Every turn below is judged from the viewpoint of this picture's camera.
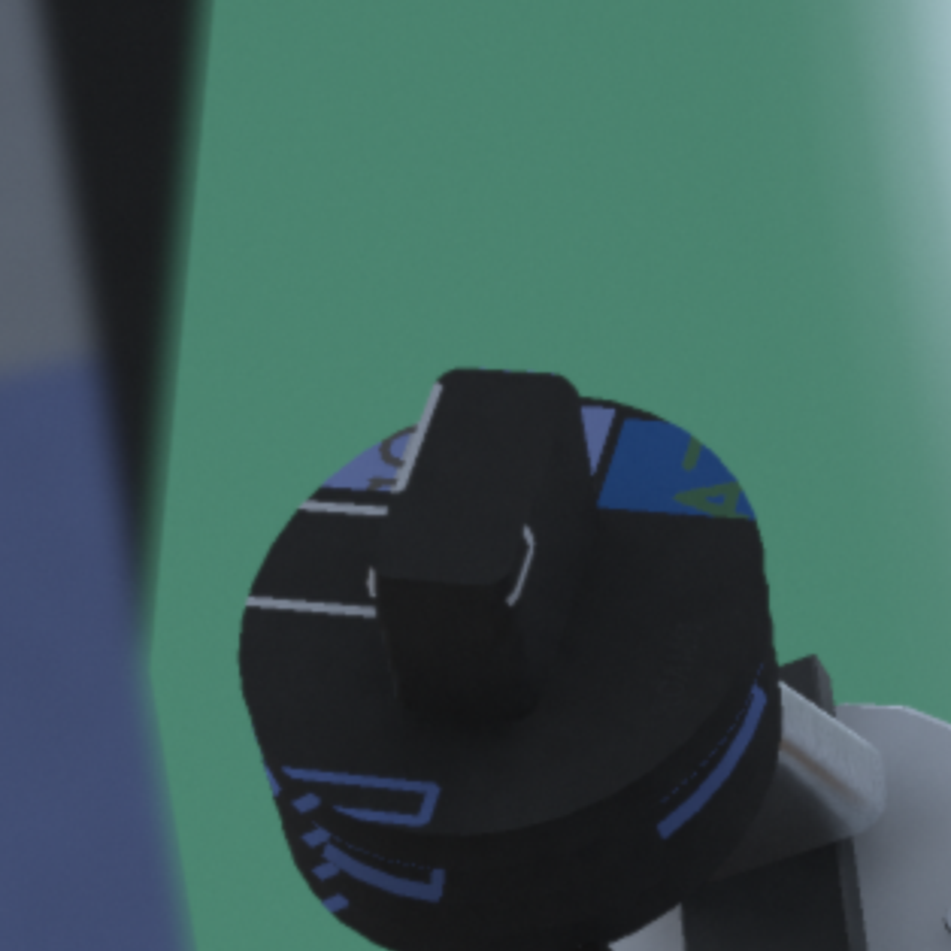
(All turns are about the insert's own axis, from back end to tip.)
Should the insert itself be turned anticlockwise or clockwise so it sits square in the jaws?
anticlockwise

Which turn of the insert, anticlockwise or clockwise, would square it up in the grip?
anticlockwise
